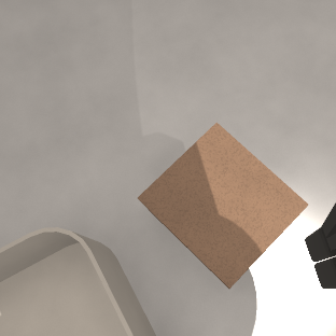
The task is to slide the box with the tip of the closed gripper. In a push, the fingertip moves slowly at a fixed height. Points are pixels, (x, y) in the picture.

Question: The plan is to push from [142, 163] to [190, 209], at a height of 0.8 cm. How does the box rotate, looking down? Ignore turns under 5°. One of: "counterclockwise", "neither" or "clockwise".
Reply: counterclockwise
